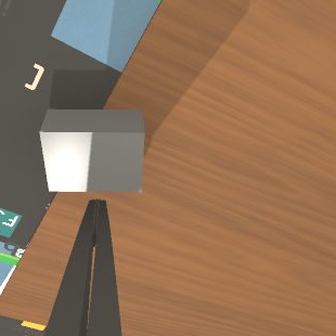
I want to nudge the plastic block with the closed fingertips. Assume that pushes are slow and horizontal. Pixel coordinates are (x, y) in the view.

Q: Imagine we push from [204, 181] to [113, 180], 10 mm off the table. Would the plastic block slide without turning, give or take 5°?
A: No.
